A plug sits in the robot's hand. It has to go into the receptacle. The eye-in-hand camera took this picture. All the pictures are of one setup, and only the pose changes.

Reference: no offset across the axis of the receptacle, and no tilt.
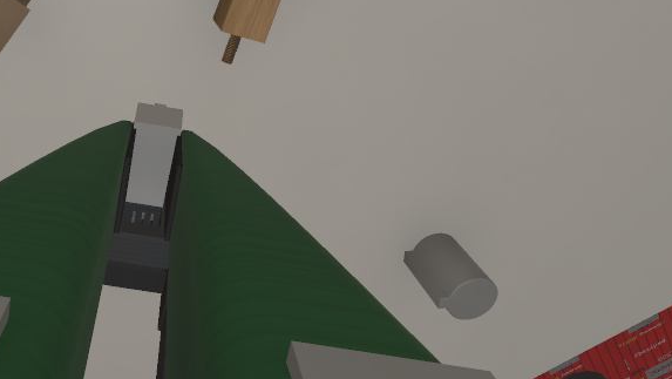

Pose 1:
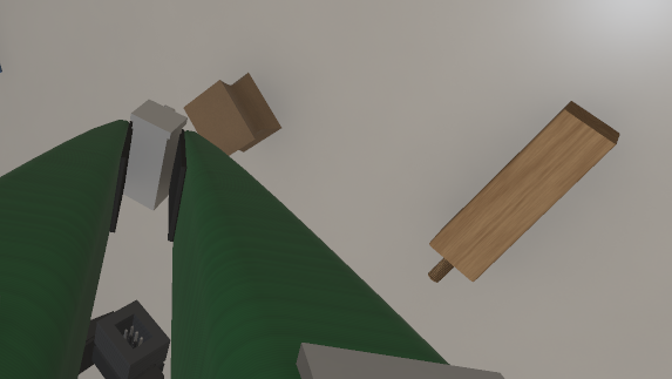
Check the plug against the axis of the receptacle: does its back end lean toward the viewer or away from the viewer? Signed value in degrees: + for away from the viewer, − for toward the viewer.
0
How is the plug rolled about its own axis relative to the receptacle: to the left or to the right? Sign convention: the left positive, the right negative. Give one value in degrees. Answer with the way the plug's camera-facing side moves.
-20
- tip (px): (145, 195)
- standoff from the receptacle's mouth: 60.7 mm

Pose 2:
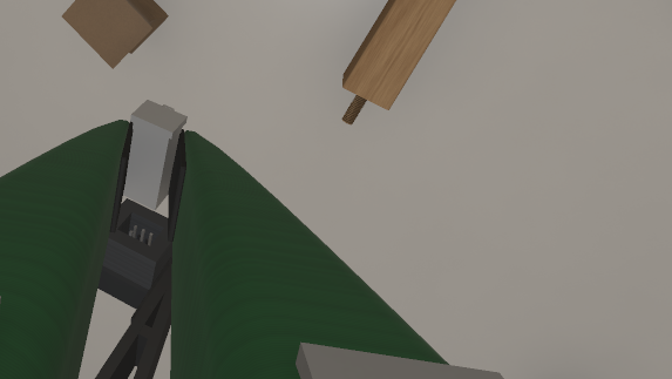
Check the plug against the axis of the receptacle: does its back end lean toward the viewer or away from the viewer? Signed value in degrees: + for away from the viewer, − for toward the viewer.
0
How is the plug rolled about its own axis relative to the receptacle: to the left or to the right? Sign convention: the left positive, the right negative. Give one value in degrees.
0
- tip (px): (145, 195)
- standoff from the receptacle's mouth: 12.4 mm

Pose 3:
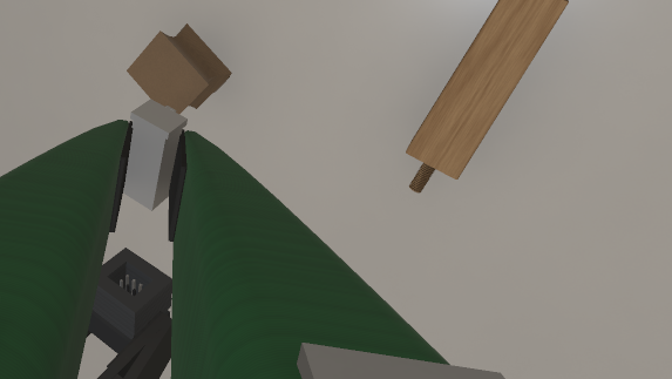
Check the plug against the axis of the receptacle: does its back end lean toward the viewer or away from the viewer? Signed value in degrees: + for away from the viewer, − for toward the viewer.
-4
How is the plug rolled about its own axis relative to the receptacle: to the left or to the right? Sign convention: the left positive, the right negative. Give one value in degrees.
-5
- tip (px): (145, 195)
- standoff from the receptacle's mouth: 27.0 mm

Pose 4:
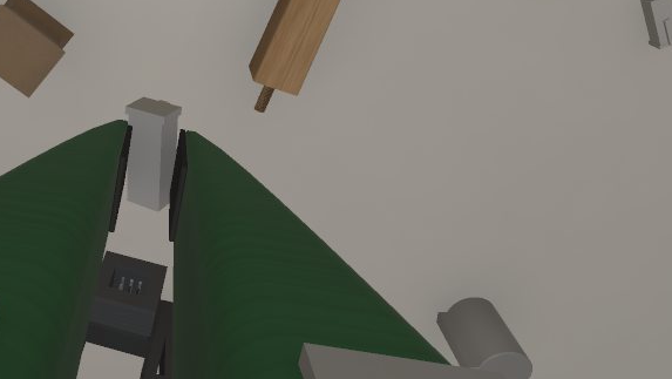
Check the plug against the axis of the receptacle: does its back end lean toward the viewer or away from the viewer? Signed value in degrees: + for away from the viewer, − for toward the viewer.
14
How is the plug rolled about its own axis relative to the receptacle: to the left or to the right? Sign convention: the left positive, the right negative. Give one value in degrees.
22
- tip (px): (150, 200)
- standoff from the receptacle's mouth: 27.2 mm

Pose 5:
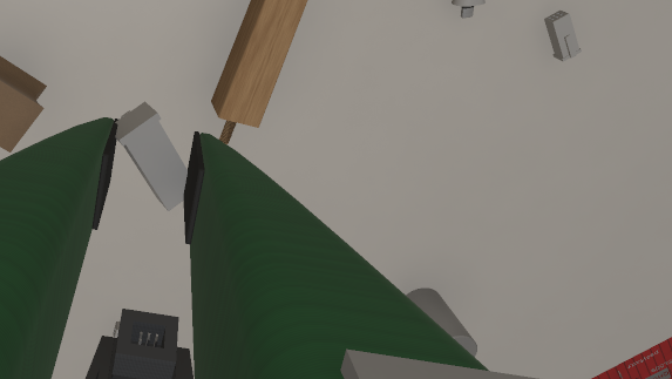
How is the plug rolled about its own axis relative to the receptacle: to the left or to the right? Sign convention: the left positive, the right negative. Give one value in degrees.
-31
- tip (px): (177, 194)
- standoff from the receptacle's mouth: 57.0 mm

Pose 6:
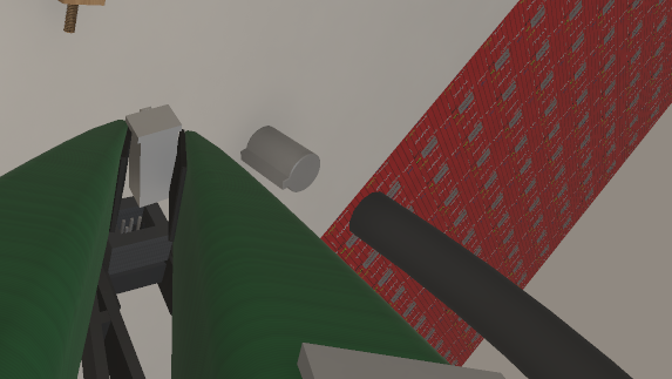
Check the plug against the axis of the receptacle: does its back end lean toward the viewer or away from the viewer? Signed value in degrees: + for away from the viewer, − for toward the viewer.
-5
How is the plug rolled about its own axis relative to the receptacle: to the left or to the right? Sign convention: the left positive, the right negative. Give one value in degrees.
-1
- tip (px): (151, 192)
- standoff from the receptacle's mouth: 11.9 mm
